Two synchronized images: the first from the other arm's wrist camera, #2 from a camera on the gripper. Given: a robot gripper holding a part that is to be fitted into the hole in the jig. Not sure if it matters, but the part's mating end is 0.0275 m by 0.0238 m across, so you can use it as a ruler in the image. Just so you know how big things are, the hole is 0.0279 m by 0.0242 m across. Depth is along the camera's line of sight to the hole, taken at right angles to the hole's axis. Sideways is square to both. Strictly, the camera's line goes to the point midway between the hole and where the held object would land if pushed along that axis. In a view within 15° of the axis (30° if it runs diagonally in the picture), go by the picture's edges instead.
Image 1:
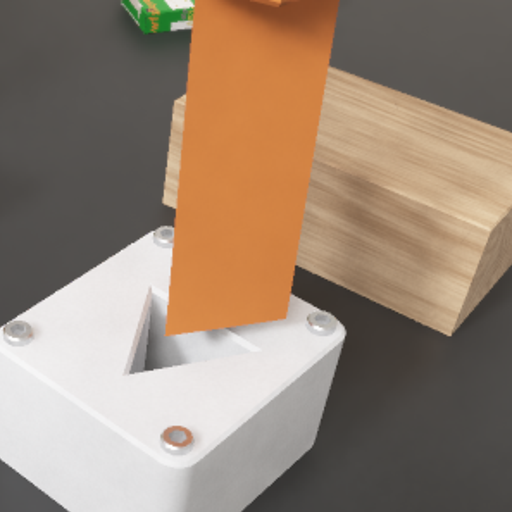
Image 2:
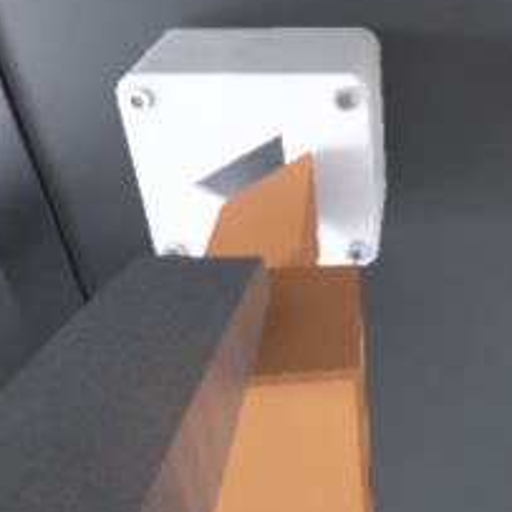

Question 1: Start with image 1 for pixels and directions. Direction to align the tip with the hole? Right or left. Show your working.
Tip at [211, 308], hole at [178, 335]
Gap along the axis ≈ 4.3 mm
Pushed straight in, it lands at [209, 324]
Its miss has a component of 28.5 px right
Scale that way ≈ 4.65 px/mm
Offset = 28.5 / 4.65 = 6.1 mm
Answer: Left
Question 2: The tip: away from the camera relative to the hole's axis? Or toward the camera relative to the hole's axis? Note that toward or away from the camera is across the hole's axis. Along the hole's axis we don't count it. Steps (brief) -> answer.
Image 1: tip at [211, 308], hole at [178, 335]
Image 2: tip at [284, 201], hole at [256, 185]
Let g be the gap along the axis, d the offset away from image 1's camera, and s the offset to the right in image 1
s ≈ 6.1 mm
In image 1 it looks 6.5 mm out along the axis: 0.76 g + 0.65 d - 0.01 s = 6.5
In image 2 it looks 1.2 mm out along the axis: 0.53 g - 0.73 d + 0.43 s = 1.2
Solving: g = 4.3 mm, d = 5.1 mm
Answer: Away
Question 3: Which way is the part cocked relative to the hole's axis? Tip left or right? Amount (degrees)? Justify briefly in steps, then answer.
Tip at [211, 308]
50 mm back along its center line: [238, 77]
If it were straight, that would be at [247, 95]
The difference has a component of 10.7 px left
At about 5.49 px/mm, that's 10.7 / 5.49 = 1.9 mm
Its back end leans asin(1.9 / 50) = 2° that way, so its tip points right
Answer: 2° right
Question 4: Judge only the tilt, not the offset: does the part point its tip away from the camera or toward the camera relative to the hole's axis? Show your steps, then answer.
If it were straight, the part would be seen about 51° from end-on
It's seen about 60° from end-on
Its back end leans 60 - 51 = 9° away from the camera, so its tip points toward the camera
Answer: Toward
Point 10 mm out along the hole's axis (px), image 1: [183, 298]
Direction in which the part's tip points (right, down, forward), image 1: [-0.02, 0.81, 0.59]
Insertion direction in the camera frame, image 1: [-0.03, 0.70, 0.71]
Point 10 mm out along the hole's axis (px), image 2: [248, 205]
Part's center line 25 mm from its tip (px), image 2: [276, 246]
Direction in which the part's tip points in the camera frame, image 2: [-0.09, -0.45, 0.89]
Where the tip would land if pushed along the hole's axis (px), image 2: [287, 193]
